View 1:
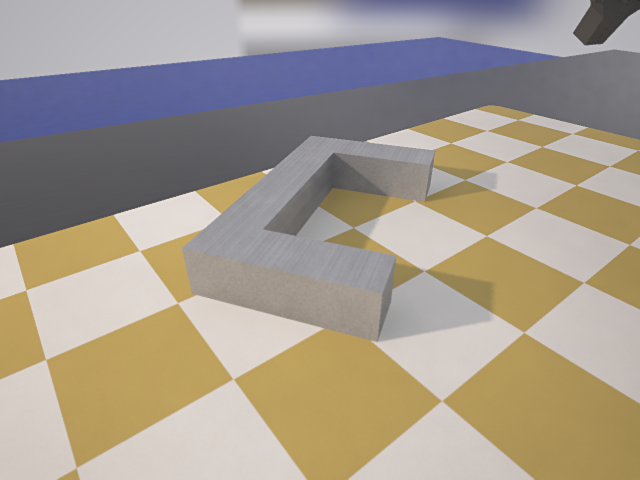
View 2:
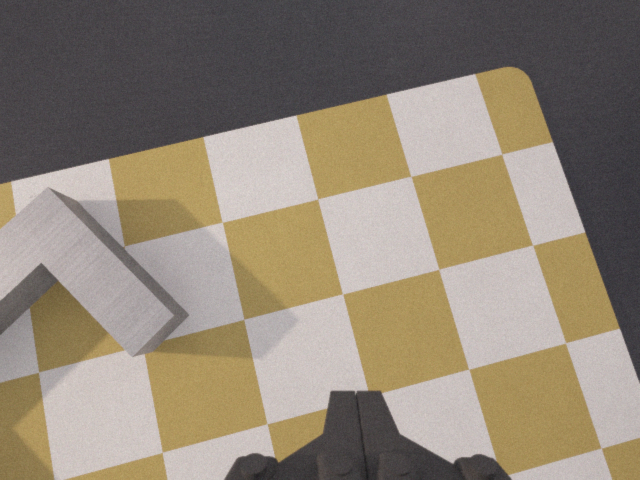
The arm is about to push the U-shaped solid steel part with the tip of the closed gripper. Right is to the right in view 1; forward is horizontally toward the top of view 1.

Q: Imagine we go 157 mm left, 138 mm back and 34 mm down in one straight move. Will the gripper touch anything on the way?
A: No.
